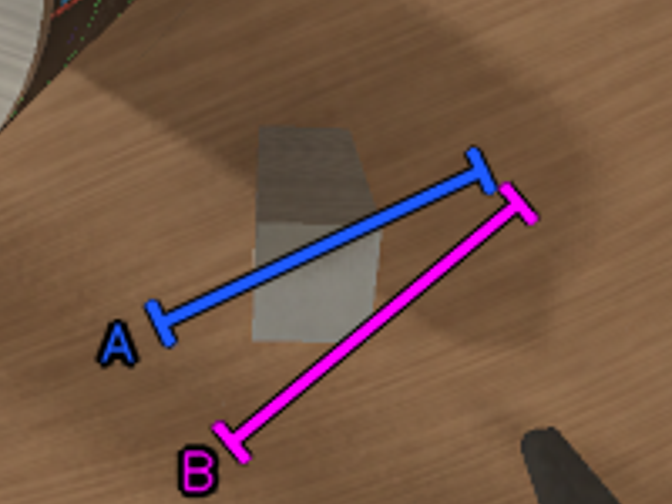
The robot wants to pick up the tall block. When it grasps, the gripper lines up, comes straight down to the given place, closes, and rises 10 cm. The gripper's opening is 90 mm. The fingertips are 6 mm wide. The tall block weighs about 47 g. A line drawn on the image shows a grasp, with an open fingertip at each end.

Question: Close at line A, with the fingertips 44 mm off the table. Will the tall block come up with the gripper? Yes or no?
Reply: Yes
